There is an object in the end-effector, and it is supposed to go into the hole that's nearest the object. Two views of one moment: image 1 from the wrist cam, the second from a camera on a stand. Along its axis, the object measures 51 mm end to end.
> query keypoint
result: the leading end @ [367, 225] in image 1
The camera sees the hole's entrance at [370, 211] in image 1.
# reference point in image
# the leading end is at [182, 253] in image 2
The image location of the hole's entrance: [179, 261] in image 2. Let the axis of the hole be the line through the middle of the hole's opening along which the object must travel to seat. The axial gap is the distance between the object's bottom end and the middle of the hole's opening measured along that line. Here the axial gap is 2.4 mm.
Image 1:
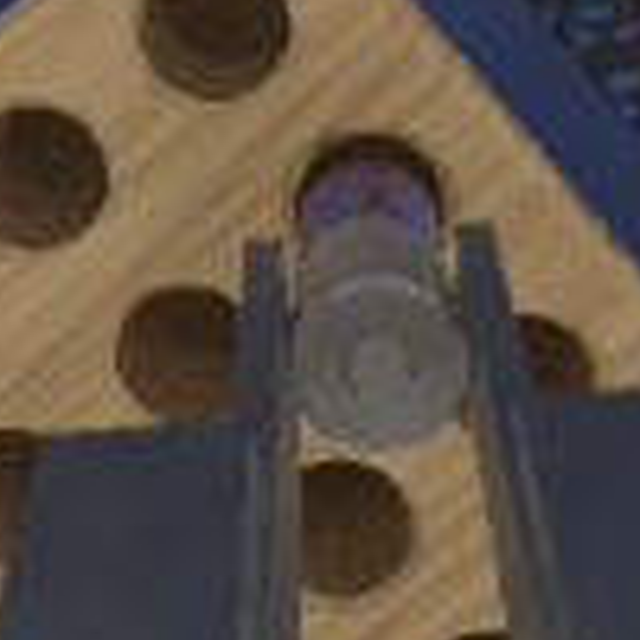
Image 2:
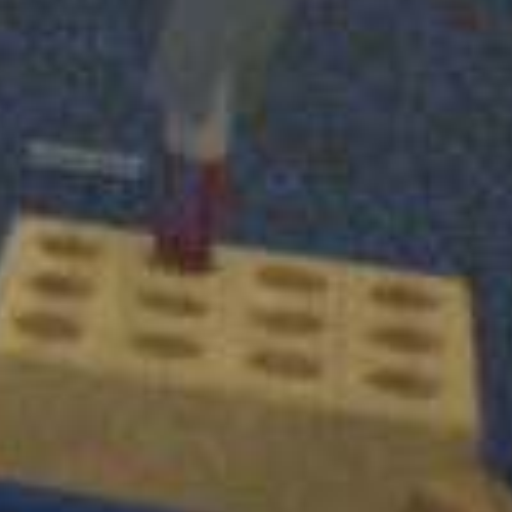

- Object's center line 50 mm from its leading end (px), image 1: [379, 368]
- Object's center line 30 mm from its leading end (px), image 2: [197, 136]
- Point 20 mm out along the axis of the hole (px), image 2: [189, 184]
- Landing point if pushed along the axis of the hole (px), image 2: [181, 262]
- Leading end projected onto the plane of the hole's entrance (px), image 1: [366, 219]
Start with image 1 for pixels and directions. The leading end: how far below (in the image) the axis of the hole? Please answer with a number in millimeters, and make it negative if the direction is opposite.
1.0
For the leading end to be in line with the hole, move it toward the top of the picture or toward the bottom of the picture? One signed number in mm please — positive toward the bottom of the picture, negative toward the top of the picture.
-1.0
